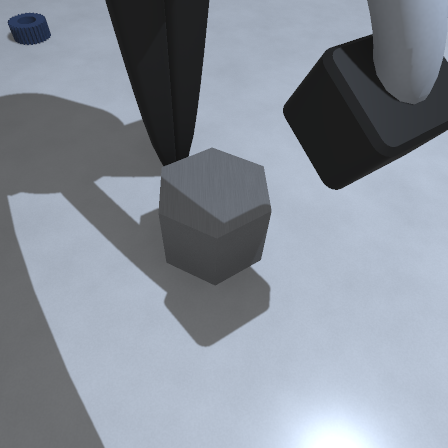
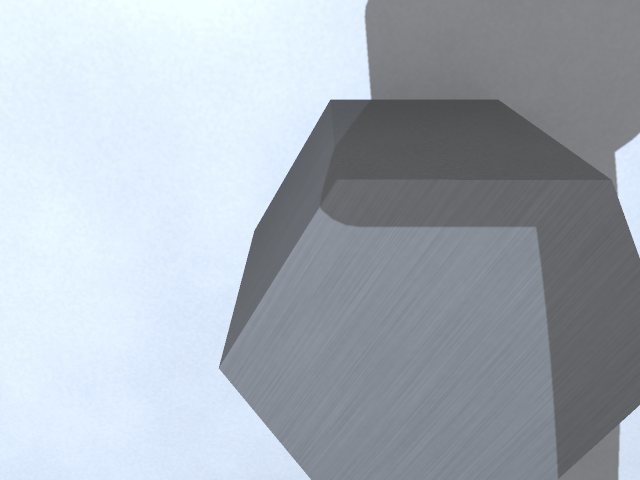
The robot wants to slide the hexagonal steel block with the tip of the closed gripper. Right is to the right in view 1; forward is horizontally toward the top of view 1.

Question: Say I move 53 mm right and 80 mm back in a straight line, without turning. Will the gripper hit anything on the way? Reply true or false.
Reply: true
